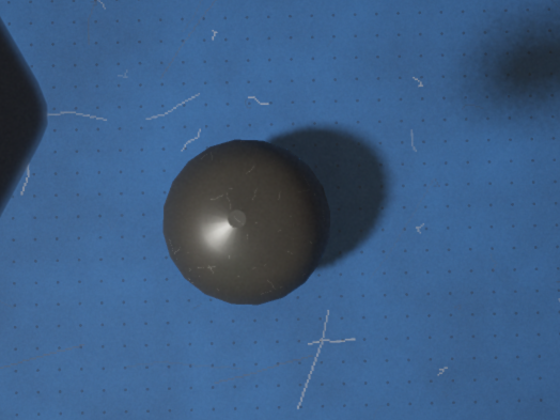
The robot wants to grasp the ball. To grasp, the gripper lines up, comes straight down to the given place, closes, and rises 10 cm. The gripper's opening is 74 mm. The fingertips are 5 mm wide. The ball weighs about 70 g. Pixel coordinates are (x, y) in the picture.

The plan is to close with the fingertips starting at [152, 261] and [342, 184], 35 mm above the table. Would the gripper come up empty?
No.
